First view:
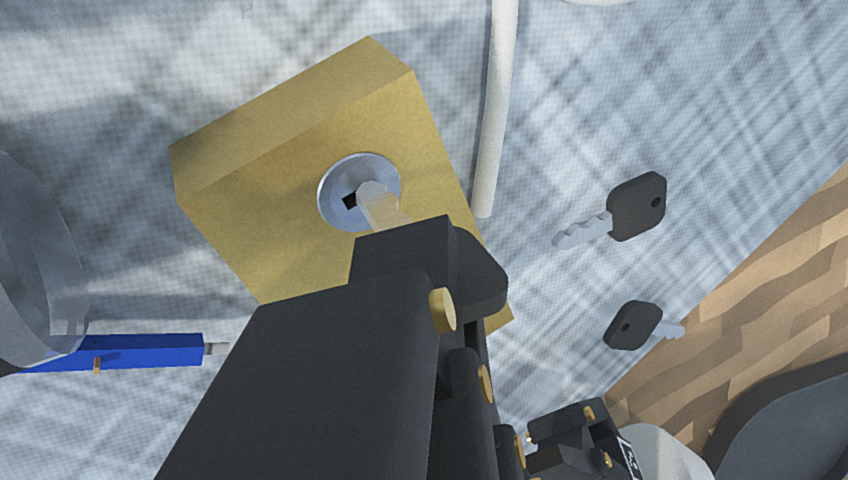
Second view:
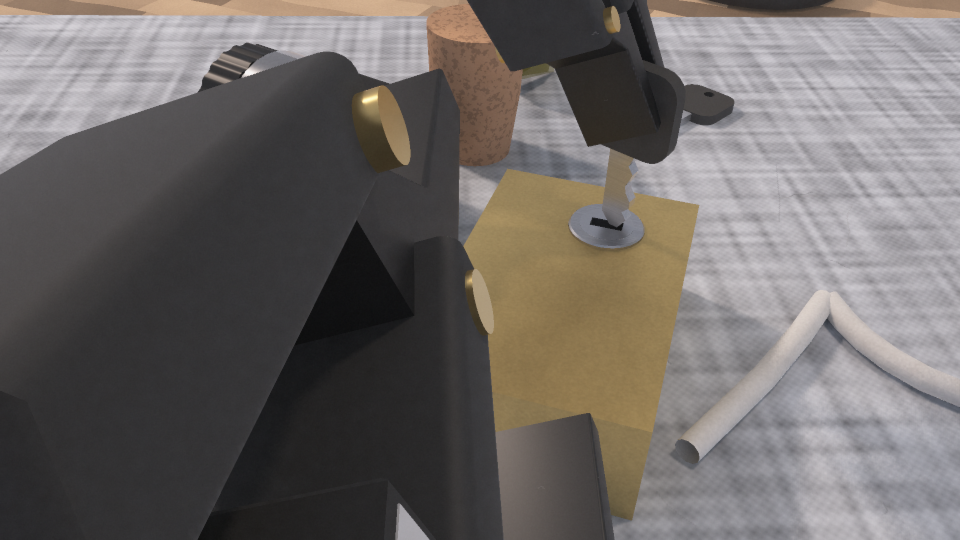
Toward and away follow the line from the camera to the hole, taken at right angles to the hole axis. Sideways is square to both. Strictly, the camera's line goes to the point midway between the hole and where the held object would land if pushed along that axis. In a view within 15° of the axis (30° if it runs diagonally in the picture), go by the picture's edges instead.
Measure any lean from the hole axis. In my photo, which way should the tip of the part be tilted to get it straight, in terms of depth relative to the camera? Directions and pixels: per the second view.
Toward the camera
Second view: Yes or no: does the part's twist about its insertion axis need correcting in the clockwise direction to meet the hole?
No
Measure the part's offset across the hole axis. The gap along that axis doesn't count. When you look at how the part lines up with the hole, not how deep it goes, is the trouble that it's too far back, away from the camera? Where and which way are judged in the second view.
Yes
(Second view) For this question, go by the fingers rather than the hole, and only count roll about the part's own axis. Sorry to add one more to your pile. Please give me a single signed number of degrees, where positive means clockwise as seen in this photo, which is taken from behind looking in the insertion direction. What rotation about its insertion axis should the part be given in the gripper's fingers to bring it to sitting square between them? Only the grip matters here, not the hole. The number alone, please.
-21
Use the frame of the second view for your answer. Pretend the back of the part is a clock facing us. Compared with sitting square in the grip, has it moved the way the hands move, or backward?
It has moved the way the hands move, 21°.
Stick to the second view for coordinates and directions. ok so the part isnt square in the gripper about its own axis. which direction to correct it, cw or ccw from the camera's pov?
ccw
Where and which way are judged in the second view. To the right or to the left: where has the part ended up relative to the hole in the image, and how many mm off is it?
To the right, 2.2 mm
